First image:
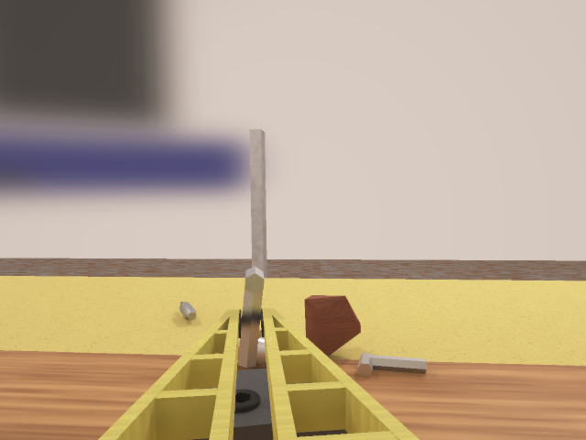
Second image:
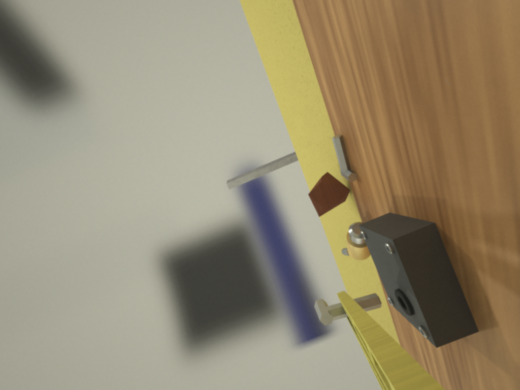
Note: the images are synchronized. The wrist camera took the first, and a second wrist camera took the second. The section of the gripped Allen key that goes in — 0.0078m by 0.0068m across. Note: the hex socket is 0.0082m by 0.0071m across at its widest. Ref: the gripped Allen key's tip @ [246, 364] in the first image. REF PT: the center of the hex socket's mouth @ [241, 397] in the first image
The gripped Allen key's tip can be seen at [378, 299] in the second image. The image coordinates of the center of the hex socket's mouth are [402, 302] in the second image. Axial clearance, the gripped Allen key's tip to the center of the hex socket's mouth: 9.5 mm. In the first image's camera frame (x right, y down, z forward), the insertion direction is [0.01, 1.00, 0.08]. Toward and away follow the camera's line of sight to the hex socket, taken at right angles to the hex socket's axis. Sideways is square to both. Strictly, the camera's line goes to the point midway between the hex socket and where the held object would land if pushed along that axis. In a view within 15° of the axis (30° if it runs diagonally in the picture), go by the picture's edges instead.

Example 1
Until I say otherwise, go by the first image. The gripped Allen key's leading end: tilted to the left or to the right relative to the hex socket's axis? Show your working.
Leading end at [246, 364]
30 mm back along its center line: [254, 285]
If it were straight, that would be at [245, 285]
The difference has a component of 8.9 px to the right
At about 2.72 px/mm, that's 8.9 / 2.72 = 3.3 mm
Its rear end leans asin(3.3 / 30) = 6° that way, so its leading end points to the left
Final answer: Left
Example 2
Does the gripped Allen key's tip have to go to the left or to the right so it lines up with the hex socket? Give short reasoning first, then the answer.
Leading end at [246, 364], hex socket at [241, 397]
Gap along the axis ≈ 9.5 mm
Pushed straight in, it lands at [247, 389]
Its miss has a component of 6.2 px to the right
Scale that way ≈ 2.74 px/mm
Offset = 6.2 / 2.74 = 2.3 mm
Final answer: Left
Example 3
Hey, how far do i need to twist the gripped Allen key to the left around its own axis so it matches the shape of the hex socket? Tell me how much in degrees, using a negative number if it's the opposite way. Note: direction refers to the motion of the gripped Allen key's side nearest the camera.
-4
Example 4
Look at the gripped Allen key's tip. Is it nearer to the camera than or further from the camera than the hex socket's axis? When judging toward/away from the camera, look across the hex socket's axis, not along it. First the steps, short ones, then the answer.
The first image: leading end at [246, 364], hex socket at [241, 397]
The second image: leading end at [378, 299], hex socket at [402, 302]
Let g be the gap along the axis, d the offset away from the first image's camera, and s the offset to the right in the first image
s ≈ 2.3 mm
In the first image it looks 11.3 mm out along the axis: 0.9 g + 0.44 d = 11.3
In the second image it looks -5.5 mm across the axis (down is positive): -0.58 d - 0.82 s = -5.5
Solving: g = 9.5 mm, d = 6.2 mm
Final answer: Further
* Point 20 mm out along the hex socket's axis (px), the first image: [239, 343]
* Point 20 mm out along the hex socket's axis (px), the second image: [367, 316]
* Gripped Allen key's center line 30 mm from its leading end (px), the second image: [327, 314]
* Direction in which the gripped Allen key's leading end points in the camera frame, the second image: [0.96, -0.28, -0.03]
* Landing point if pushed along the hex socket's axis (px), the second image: [394, 293]
